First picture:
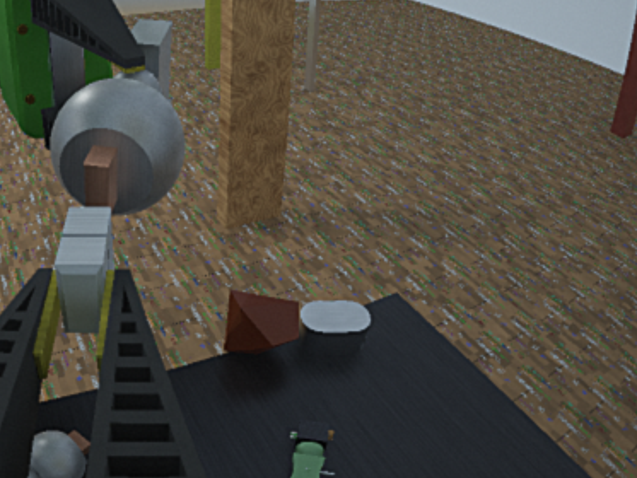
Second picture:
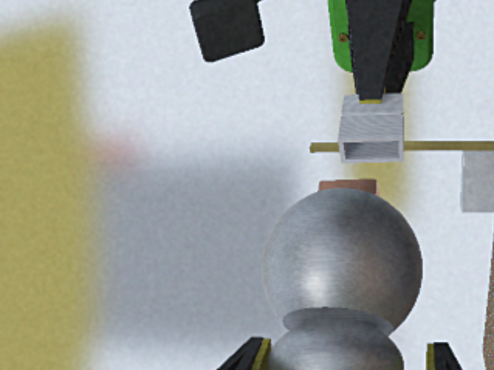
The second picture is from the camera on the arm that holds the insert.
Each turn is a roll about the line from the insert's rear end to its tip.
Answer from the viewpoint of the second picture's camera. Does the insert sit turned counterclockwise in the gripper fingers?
yes
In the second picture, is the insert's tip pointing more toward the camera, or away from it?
away
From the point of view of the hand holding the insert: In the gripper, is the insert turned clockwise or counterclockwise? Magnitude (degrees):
3 degrees counterclockwise
